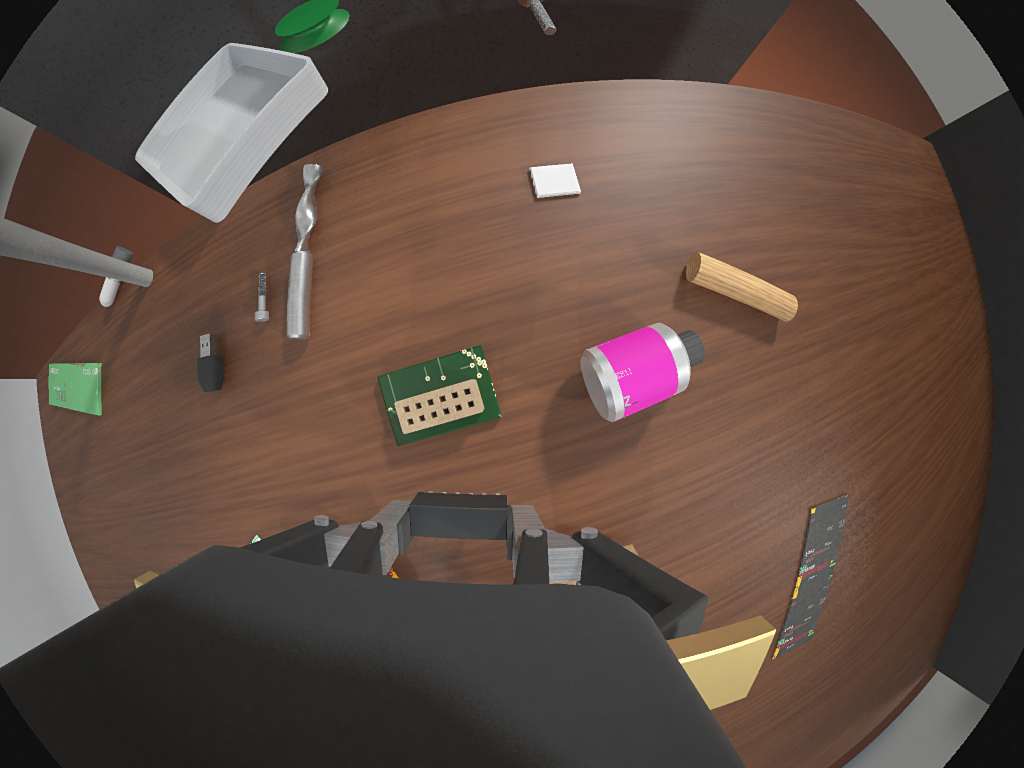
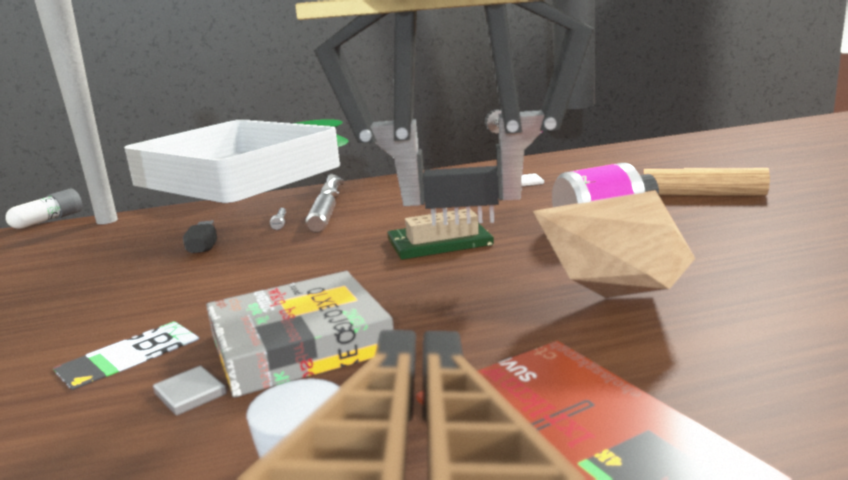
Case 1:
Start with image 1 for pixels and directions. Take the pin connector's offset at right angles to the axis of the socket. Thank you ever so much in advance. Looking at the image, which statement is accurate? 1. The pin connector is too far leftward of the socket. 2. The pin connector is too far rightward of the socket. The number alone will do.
2

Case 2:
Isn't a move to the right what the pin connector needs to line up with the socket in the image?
No

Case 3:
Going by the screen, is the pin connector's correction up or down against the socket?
The correction is up on the screen.

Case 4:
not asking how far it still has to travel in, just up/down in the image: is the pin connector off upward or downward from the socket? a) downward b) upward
a

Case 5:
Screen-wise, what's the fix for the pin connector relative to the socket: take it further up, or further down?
Take it further up on the screen.

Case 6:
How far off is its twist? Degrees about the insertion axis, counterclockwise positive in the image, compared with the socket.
-17

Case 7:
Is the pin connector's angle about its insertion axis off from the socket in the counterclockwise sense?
No.
